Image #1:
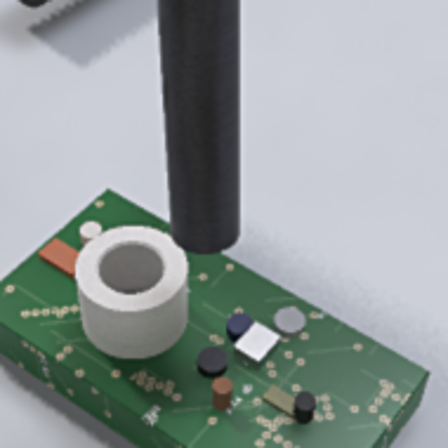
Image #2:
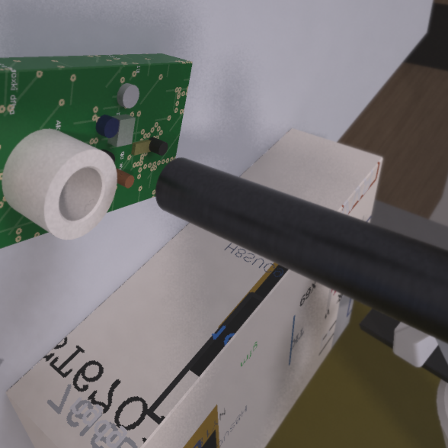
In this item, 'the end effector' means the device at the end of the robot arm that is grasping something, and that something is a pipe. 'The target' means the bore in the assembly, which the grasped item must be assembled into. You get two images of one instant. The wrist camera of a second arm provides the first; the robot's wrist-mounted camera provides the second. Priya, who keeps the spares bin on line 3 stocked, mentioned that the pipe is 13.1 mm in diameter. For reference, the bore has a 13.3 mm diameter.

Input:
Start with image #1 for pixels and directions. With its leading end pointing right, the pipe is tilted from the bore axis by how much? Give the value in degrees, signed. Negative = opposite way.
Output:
1
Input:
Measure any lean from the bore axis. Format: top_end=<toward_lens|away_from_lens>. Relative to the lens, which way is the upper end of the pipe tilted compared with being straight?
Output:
top_end=away_from_lens
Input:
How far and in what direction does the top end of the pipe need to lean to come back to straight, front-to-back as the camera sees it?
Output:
8° toward the camera
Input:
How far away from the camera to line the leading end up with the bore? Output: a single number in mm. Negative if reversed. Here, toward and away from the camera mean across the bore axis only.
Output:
5
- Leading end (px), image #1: (205, 231)
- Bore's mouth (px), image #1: (131, 267)
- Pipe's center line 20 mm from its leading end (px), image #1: (202, 143)
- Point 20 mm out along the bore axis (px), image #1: (126, 197)
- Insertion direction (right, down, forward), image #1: [-0.01, 0.64, 0.77]
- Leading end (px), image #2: (175, 184)
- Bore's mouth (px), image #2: (82, 195)
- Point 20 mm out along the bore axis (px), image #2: (146, 230)
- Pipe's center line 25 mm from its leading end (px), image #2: (267, 222)
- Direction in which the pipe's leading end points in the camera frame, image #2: [-0.66, -0.27, 0.70]
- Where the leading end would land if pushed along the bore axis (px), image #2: (128, 162)
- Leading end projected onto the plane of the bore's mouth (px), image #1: (204, 283)
